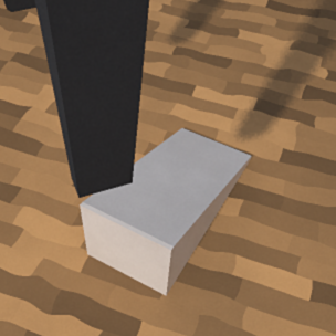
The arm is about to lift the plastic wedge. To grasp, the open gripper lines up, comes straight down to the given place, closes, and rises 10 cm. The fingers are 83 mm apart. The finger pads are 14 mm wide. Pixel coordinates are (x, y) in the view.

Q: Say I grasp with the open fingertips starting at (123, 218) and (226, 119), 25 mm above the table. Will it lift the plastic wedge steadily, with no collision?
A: No
